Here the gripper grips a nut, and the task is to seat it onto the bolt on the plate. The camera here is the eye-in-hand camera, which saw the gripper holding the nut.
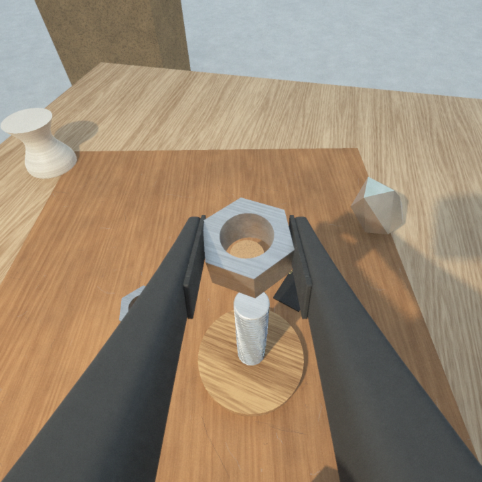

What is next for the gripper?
Swing the nut's rear end 3° right and 6° away from the camera, pivoting on its lower end. Shift the nut 1.3 mm right and 2.6 mm away from the camera. Then guide it straight on.

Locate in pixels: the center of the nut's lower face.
(248, 257)

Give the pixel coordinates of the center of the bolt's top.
(251, 302)

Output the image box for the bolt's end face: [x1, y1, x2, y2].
[234, 287, 268, 318]

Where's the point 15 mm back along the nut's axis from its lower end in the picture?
(247, 237)

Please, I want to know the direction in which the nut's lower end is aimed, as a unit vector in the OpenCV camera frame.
[0.05, 0.55, 0.84]

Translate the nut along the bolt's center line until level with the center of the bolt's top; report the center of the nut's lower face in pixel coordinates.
(249, 306)
